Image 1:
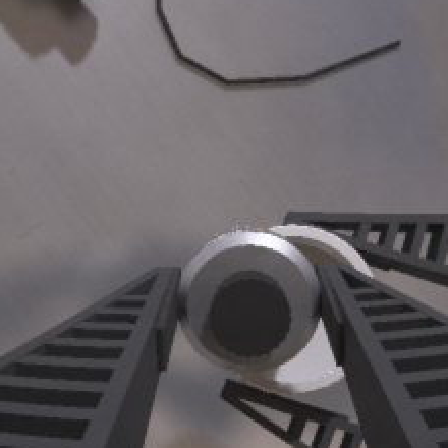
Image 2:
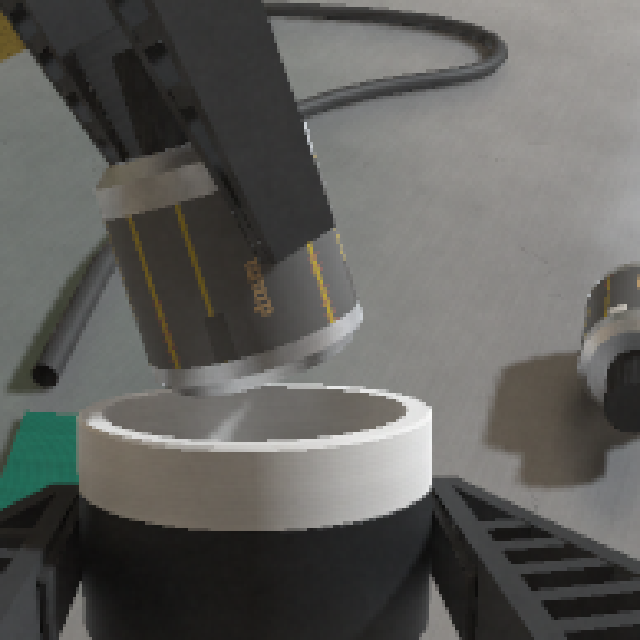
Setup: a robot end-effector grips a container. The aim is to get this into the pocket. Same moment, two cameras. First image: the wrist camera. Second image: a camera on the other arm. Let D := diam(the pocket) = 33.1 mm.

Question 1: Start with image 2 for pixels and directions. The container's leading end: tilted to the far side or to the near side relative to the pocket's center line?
Far side
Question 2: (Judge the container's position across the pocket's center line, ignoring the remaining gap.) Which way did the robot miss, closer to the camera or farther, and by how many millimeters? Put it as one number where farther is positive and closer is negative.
+11 mm
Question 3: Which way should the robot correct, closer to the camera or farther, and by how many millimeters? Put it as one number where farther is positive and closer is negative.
-11 mm
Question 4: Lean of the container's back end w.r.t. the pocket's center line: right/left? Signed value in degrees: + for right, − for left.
-16.1
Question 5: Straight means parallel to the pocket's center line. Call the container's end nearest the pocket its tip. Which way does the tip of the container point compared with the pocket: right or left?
Right
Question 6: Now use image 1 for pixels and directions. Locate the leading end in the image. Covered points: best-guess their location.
(248, 284)
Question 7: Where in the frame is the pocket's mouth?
(293, 308)
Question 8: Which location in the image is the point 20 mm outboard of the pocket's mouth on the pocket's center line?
(300, 294)
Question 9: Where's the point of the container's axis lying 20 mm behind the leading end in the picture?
(248, 299)
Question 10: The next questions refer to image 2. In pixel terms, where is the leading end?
(263, 361)
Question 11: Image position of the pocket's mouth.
(254, 410)
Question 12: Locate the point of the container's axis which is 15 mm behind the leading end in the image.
(226, 241)
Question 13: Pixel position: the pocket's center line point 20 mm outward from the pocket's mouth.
(252, 226)
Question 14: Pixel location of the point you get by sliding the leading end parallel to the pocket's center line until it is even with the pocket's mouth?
(263, 393)
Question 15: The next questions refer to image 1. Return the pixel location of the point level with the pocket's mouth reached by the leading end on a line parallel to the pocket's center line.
(247, 287)
